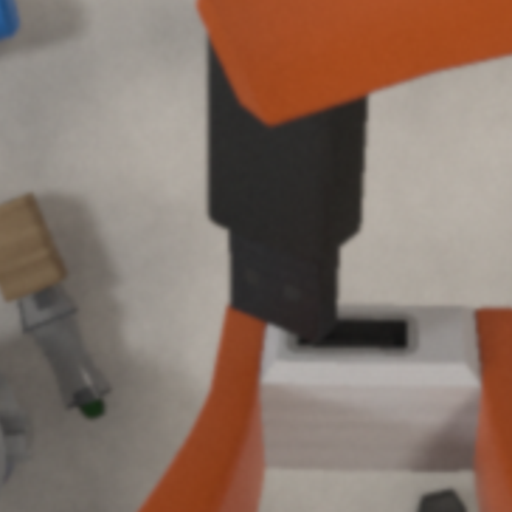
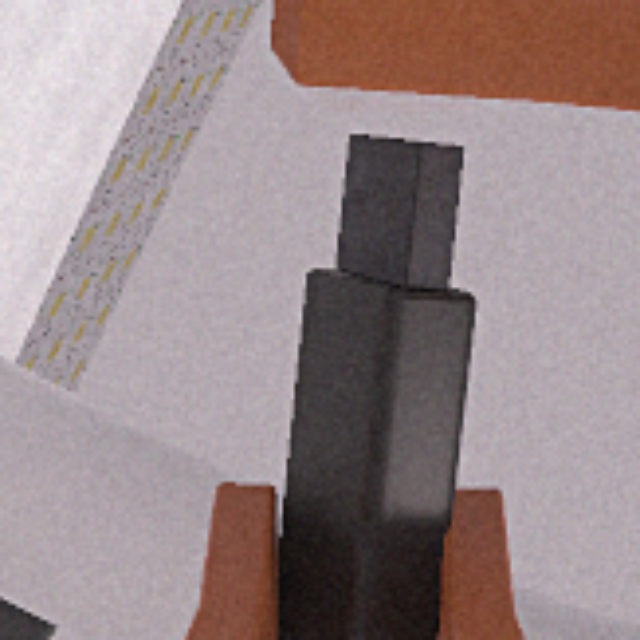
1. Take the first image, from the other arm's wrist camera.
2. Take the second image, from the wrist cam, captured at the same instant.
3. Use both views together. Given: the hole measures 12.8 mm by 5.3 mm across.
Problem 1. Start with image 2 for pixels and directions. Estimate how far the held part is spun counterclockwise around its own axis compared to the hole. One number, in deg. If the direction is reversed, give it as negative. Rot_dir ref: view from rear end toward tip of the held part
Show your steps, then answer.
Across its tip, its midline runs from (382, 137) to (427, 141)
Matched to the hole, that would run from (379, 136) to (431, 142)
So it's rolled about 30° clockwise
=> -30
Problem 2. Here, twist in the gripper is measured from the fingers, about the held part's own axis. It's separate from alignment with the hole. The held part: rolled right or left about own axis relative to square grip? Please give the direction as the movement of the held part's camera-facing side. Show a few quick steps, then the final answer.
Across its tip, its midline runs from (382, 137) to (427, 141)
Square in the fingers, that would run from (379, 136) to (431, 142)
So it's rolled about 30° right
=> right
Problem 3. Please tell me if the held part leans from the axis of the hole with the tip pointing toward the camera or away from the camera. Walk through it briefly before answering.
Tip at (405, 139)
30 mm back along its center line: (367, 486)
If it were straight, that would be at (397, 485)
The difference has a component of 3.6 px toward the camera
At about 3.03 px/mm, that's 3.6 / 3.03 = 1.2 mm
Its rear end leans asin(1.2 / 30) = 2° that way, so its tip points away from the camera
=> away
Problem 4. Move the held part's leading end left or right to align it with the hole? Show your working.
Tip at (405, 139), hole at (396, 107)
Gap along the axis ≈ 2.9 mm
Pushed straight in, it lands at (406, 104)
Its miss has a component of 9.9 px right
Scale that way ≈ 12.15 px/mm
Offset = 9.9 / 12.15 = 0.8 mm
=> left
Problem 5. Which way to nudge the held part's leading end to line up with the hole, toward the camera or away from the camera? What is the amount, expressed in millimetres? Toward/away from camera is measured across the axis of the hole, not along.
toward, 7.9 mm
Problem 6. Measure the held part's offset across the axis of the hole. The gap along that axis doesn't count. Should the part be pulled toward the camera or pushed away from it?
pulled
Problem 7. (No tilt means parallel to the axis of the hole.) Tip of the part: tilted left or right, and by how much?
Right by 5°
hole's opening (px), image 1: (352, 333)
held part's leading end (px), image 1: (282, 317)
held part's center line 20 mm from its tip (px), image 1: (285, 160)
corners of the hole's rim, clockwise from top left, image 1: (298, 317), (407, 319), (408, 349), (295, 347)
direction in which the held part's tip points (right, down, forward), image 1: [-0.06, 0.95, 0.32]
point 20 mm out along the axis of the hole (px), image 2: (390, 355)
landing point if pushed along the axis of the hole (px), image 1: (283, 337)
